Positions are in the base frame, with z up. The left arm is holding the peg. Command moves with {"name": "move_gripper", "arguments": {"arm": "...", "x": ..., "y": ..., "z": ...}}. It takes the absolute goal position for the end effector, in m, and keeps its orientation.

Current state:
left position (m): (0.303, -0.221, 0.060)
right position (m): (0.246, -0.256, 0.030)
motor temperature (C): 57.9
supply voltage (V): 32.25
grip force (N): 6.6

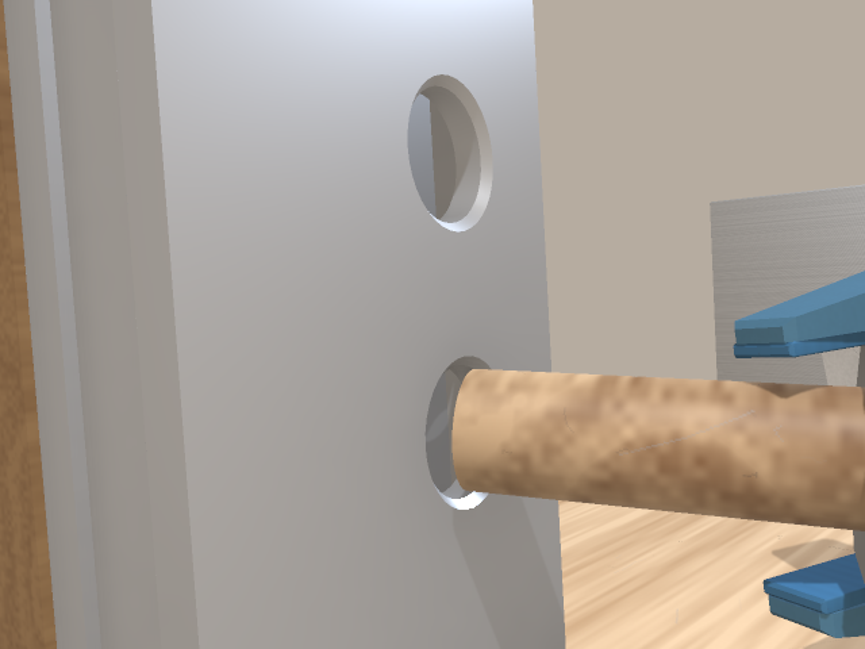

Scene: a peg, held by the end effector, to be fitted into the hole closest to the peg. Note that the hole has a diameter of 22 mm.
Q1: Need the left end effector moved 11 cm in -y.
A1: {"name": "move_gripper", "arguments": {"arm": "left", "x": 0.303, "y": -0.331, "z": 0.060}}
